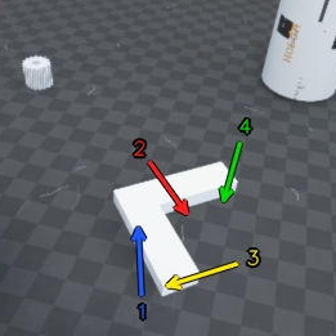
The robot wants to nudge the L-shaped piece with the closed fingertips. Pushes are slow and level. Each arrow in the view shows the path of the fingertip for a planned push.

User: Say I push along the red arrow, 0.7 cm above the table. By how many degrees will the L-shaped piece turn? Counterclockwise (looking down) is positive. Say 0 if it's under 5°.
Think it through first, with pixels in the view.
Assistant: The push goes from [150, 163] to [186, 212].
In the view, it goes mostly down.
The center of mass is at [170, 212].
The push's line passes right of the center of mass.
Pushing down, right of the center of mass, turns it clockwise.
Answer: -16
